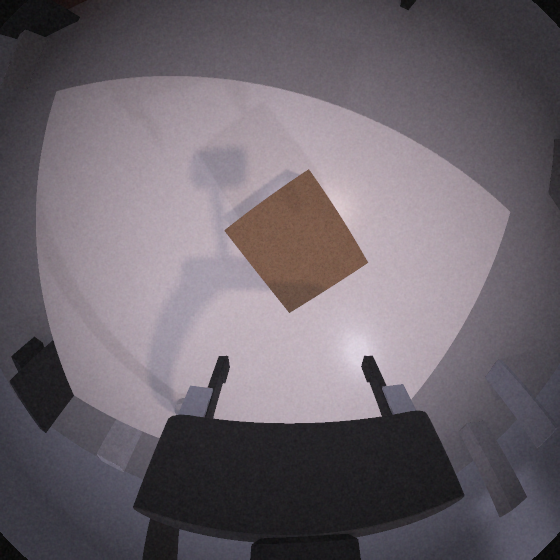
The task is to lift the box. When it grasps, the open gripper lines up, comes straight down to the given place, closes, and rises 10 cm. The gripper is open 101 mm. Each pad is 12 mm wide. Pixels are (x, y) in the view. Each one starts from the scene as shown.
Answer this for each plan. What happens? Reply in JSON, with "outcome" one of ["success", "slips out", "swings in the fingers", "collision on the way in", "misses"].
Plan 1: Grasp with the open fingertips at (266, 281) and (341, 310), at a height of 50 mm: {"outcome": "slips out"}
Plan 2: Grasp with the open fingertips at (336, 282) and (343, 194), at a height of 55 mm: {"outcome": "slips out"}
